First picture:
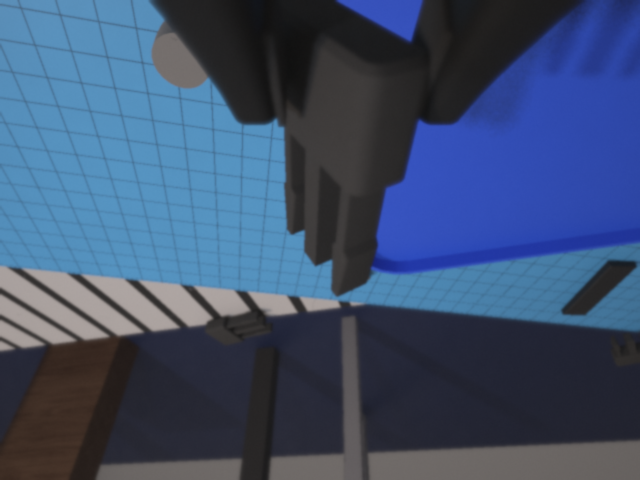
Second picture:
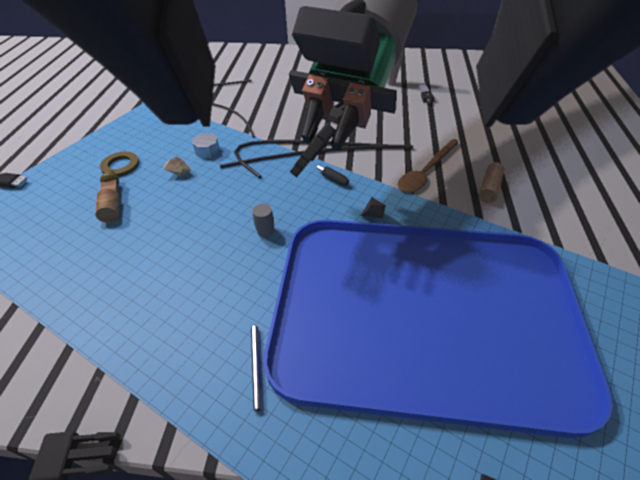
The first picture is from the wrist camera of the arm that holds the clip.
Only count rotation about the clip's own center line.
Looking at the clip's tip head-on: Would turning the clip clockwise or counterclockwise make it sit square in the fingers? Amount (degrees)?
30° counterclockwise

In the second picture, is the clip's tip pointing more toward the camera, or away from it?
Toward
